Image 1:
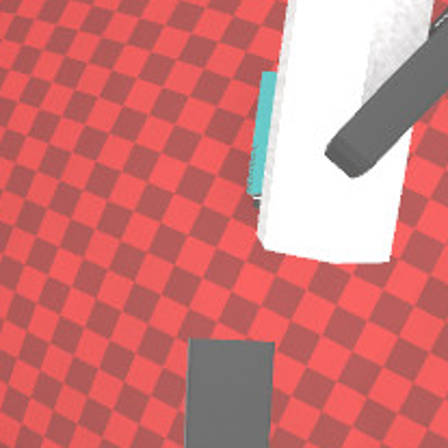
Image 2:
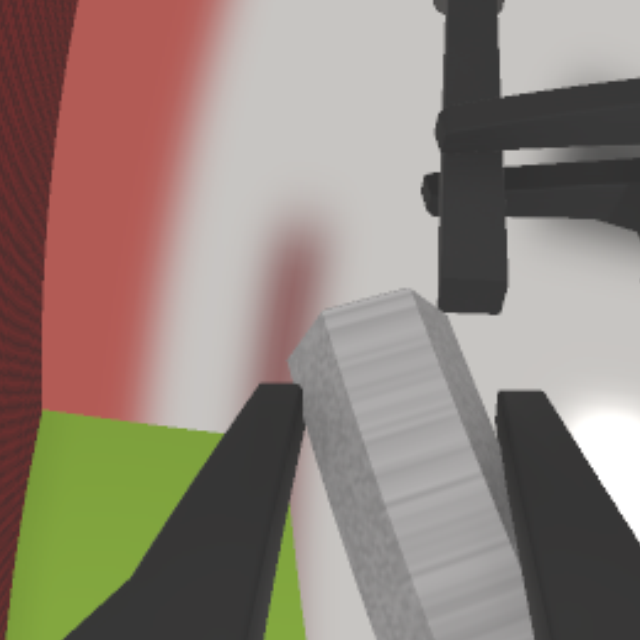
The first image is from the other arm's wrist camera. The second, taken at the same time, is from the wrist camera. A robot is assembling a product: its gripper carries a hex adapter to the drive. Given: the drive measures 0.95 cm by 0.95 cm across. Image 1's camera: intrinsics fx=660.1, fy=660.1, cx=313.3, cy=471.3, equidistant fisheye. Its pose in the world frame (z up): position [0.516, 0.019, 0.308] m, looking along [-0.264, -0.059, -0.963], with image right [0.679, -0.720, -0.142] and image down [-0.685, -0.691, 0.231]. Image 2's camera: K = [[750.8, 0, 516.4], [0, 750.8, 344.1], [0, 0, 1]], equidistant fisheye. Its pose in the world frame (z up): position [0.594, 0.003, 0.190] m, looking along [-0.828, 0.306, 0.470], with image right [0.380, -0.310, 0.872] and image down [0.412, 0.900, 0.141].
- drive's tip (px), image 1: (229, 339)
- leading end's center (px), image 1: (320, 248)
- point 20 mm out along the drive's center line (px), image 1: (240, 173)
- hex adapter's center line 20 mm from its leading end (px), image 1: (341, 109)
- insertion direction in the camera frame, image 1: [-0.06, 0.98, 0.19]
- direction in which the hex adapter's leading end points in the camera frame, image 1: [-0.14, 0.86, 0.49]
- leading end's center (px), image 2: (367, 335)
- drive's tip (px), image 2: (472, 297)
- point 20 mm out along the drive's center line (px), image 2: (474, 427)
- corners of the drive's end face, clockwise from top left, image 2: (441, 278), (509, 280), (500, 314), (437, 312)
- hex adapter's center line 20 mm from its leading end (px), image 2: (422, 490)
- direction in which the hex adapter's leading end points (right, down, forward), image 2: [-0.37, -0.84, 0.39]
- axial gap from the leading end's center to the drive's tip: 14 mm
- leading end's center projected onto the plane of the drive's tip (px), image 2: (373, 239)
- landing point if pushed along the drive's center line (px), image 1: (314, 345)
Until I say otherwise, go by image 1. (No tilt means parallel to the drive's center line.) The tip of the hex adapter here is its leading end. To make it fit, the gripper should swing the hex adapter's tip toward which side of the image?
Right
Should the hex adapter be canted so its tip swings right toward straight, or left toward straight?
Right
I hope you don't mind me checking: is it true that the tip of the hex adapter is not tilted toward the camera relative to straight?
Yes
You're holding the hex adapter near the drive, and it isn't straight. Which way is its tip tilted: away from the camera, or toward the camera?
away
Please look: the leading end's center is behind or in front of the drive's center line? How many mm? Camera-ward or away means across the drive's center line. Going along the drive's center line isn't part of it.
16 mm behind
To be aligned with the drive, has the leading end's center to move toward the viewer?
yes
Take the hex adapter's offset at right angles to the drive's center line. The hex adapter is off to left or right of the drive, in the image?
Right
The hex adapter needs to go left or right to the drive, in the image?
Left
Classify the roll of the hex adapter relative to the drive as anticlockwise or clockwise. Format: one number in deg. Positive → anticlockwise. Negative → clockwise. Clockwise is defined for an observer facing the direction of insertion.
0
